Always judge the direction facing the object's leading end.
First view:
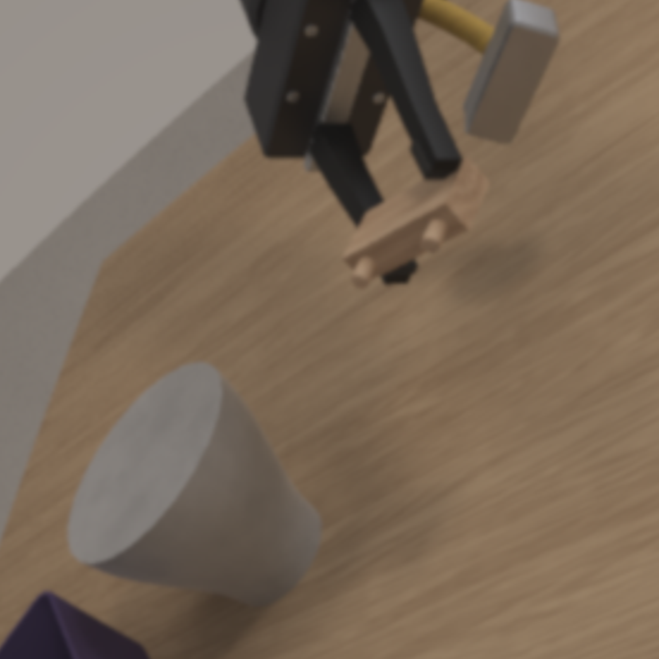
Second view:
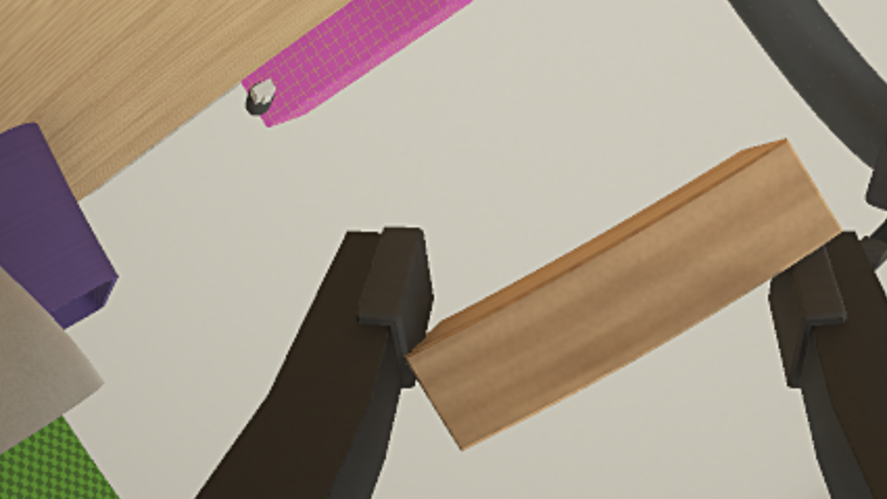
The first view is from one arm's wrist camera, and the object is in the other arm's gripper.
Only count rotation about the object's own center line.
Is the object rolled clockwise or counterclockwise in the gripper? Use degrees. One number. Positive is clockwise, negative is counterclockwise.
30

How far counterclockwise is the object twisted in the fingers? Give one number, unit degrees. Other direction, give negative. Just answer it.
-30
